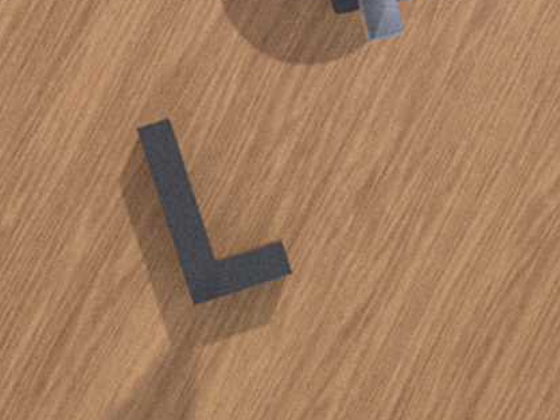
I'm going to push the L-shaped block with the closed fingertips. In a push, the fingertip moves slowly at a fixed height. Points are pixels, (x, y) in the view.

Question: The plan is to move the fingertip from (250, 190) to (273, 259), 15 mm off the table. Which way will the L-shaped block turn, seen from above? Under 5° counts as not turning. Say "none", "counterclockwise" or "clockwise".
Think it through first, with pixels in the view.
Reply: In the view, it goes mostly down.
The center of mass is at (201, 226).
The push's line passes right of the center of mass.
Pushing down, right of the center of mass, turns it clockwise.
Answer: clockwise
